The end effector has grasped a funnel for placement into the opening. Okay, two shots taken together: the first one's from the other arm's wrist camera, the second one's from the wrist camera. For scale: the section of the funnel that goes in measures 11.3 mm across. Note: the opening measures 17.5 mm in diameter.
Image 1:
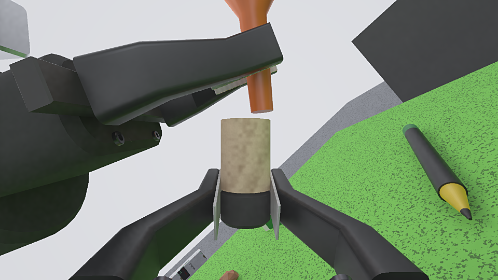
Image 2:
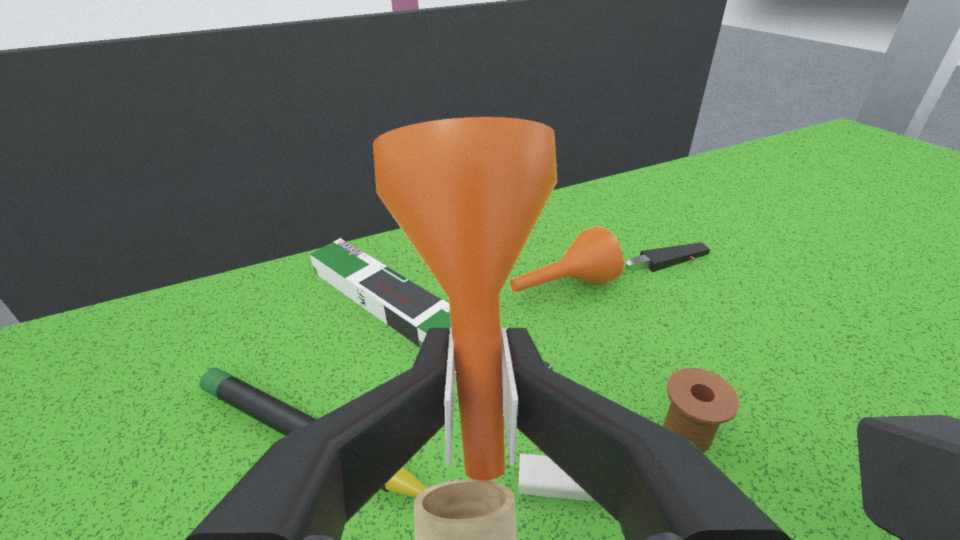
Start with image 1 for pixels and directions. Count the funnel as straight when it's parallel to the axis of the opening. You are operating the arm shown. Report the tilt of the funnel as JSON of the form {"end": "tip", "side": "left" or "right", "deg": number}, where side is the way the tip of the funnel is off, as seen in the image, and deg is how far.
{"end": "tip", "side": "right", "deg": 6}
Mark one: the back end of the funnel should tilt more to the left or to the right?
right
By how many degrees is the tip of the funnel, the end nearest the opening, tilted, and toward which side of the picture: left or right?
6° to the right
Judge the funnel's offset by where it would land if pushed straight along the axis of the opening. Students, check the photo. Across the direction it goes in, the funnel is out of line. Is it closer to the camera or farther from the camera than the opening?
Closer
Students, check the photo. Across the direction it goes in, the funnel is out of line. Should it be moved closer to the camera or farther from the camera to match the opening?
Farther
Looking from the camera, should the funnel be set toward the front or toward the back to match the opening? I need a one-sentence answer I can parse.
It should be set toward the back.
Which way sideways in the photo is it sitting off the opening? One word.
right
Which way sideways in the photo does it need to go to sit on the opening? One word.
left
